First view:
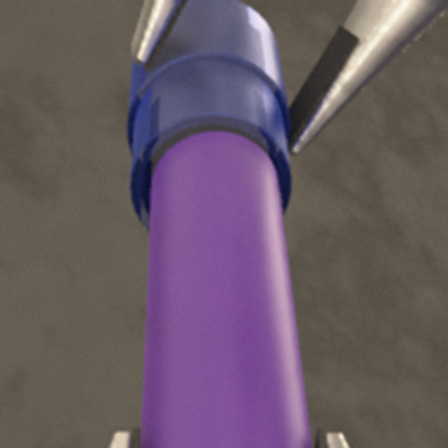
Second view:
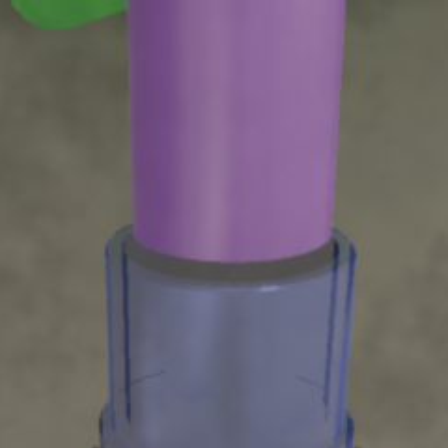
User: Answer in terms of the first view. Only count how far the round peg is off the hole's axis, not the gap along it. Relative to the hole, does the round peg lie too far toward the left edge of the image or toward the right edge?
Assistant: It lies too far toward the right edge.
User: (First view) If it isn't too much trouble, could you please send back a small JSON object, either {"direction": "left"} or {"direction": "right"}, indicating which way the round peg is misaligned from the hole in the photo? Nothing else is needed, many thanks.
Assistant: {"direction": "right"}
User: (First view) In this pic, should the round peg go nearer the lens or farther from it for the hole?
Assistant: Farther
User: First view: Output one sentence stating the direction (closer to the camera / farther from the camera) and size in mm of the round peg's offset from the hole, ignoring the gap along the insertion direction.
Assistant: The round peg is 1.1 mm closer to the camera.
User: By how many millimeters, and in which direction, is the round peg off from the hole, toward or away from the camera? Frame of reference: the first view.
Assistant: 1.1 mm toward the camera
